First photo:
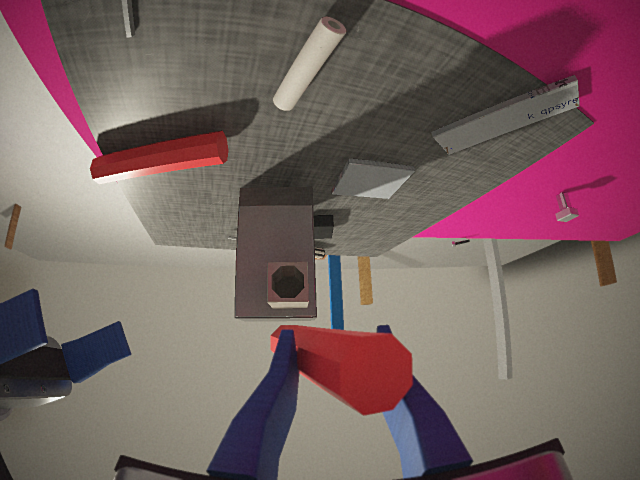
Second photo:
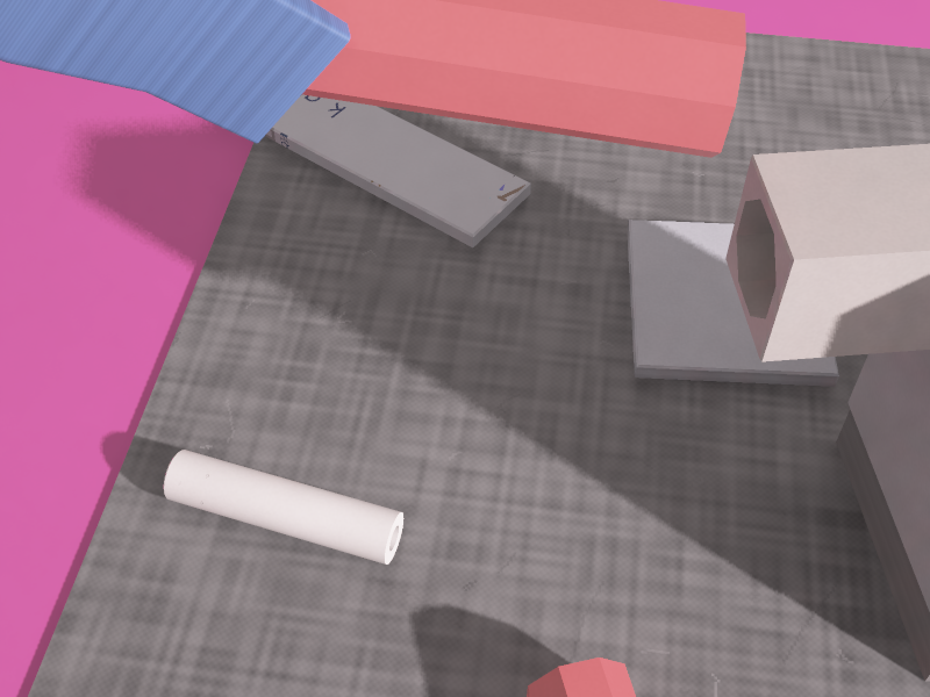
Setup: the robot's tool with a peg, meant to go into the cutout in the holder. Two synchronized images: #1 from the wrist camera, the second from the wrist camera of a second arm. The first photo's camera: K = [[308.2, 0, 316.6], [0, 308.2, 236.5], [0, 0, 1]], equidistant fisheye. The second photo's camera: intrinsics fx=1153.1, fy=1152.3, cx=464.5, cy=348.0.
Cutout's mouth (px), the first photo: (287, 281)
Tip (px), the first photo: (288, 342)
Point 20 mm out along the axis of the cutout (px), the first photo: (286, 275)
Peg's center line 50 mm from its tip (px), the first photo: (312, 351)
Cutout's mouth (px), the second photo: (755, 259)
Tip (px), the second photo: (727, 87)
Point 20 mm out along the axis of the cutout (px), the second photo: (645, 266)
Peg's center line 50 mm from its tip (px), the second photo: (405, 38)
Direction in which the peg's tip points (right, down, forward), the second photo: [0.99, 0.16, -0.03]
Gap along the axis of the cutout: 12 mm
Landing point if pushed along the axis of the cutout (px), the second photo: (804, 83)
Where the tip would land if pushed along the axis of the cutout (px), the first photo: (288, 342)
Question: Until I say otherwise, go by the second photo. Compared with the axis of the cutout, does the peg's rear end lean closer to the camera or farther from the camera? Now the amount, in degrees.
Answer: Farther, 7.5°
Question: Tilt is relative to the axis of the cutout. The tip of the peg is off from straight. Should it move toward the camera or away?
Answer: away
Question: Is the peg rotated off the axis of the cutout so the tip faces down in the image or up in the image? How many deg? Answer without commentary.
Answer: Down, 12.4°
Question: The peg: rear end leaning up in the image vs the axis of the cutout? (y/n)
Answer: Yes
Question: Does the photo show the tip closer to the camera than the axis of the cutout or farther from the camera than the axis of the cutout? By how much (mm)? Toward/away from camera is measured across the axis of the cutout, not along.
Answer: Closer, 26 mm
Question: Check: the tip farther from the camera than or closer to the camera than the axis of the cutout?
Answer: Closer
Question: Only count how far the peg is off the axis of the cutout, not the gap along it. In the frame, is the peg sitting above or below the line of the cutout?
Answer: Above
